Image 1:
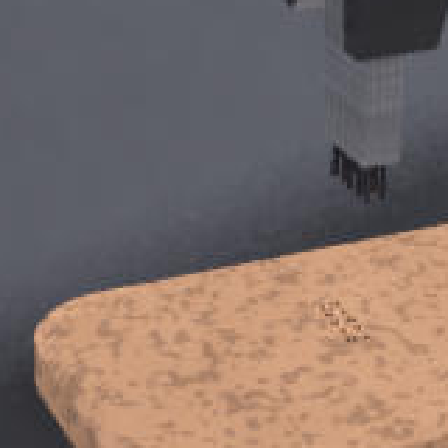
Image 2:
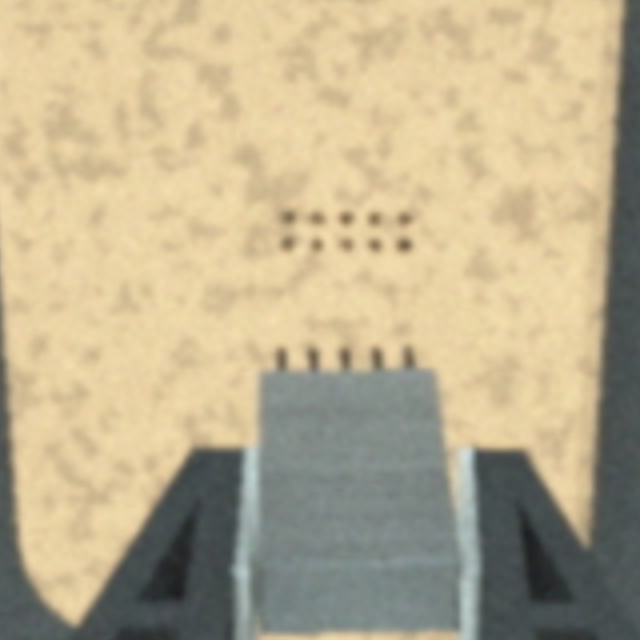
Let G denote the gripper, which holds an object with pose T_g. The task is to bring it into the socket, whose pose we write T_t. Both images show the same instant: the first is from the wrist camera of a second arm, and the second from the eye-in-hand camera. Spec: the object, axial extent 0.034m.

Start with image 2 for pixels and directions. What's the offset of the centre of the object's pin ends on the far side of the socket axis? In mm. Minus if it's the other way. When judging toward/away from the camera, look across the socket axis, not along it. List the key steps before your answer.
Image 2: tip at (344, 365), socket at (346, 232)
Image 1: tip at (358, 186), socket at (343, 321)
Let g be the gap along the axis, d the offset away from image 2's camera, and s the offset to the right in image 2
s ≈ 0.1 mm
In image 2 it looks 10.6 mm out along the axis: 0.42 g + 0.91 d = 10.6
In image 1 it looks 19.8 mm out along the axis: 0.86 g + 0.24 d + 0.45 s = 19.8
Solving: g = 22.6 mm, d = 1.2 mm
Answer: +1.2
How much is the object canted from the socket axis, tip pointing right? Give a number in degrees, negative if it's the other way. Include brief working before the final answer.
Tip at (344, 365)
30 mm back along its center line: (358, 567)
If it were straight, that would be at (340, 567)
The difference has a component of 17.8 px right
At about 14.42 px/mm, that's 17.8 / 14.42 = 1.2 mm
Its rear end leans asin(1.2 / 30) = 2° that way, so its tip points left
Answer: -2
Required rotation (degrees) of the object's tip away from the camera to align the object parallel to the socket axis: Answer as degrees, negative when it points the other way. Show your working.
If it were straight, the object would be seen about 28° from end-on
It's seen about 28° from end-on
Its rear end leans 28 - 28 = 0°
Answer: 0
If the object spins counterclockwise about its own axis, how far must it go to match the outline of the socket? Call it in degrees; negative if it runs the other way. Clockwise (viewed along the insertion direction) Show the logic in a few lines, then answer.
Across its tip, its midline runs from (275, 365) to (413, 364)
Matched to the socket, that would run from (275, 365) to (413, 364)
So it's rolled about 0°
Answer: 0
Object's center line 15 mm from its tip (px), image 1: (362, 92)
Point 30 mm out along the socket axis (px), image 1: (353, 143)
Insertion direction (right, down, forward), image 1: [-0.06, 0.90, 0.44]
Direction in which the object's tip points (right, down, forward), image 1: [-0.04, 0.91, 0.41]
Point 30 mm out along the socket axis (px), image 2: (343, 395)
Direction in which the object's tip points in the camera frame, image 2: [-0.07, -0.48, 0.87]
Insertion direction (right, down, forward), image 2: [-0.03, -0.48, 0.88]
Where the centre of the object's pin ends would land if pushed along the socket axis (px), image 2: (346, 245)
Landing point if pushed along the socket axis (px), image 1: (350, 319)
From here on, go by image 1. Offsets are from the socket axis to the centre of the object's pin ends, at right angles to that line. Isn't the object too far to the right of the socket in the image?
Yes
